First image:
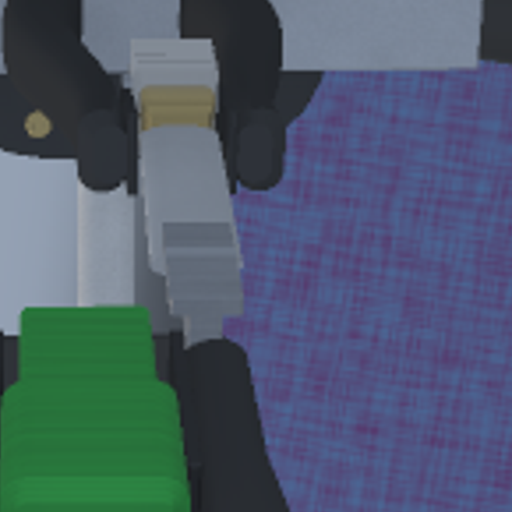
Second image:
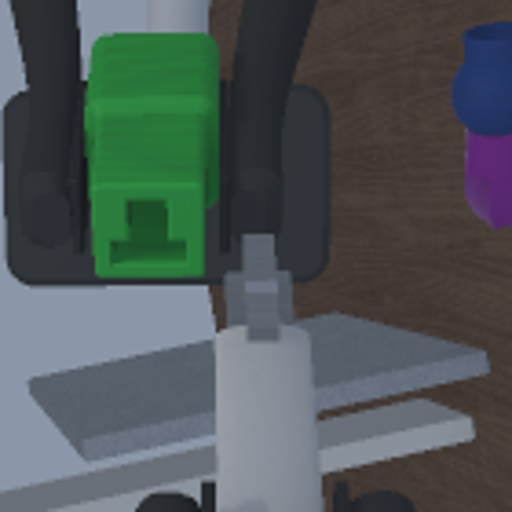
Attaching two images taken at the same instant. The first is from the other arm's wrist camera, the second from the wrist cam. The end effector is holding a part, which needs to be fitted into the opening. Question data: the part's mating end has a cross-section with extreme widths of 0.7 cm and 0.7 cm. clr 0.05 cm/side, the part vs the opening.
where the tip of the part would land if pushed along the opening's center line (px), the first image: (208, 348)
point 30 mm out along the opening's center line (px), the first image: (78, 219)
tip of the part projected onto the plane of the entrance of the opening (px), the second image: (257, 241)
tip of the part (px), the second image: (258, 259)
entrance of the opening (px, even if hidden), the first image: (84, 359)
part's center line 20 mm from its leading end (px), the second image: (264, 377)
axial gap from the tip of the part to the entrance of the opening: 0.0034 m
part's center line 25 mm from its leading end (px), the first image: (189, 215)
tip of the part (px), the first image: (205, 330)
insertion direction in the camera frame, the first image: [-0.02, 0.51, -0.86]
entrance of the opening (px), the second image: (148, 233)
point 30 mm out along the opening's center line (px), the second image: (138, 412)
